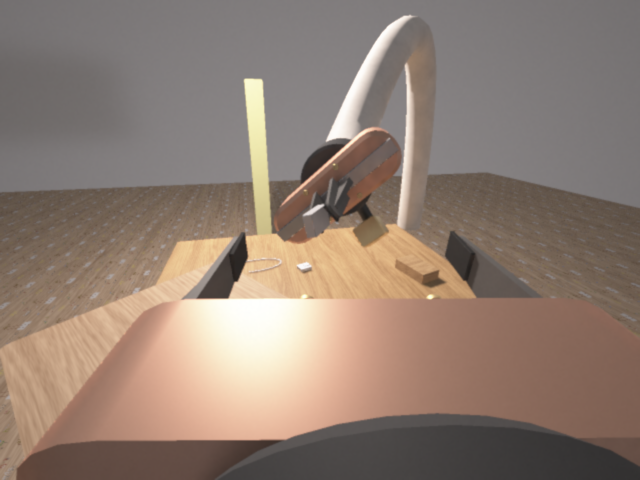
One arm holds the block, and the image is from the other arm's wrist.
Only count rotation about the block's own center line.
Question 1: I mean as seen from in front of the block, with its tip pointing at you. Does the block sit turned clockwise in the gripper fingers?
Yes
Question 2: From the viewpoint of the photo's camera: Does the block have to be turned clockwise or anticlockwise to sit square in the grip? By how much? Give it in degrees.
28° anticlockwise
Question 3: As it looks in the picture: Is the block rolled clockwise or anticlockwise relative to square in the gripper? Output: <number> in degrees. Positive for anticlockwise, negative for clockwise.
-28
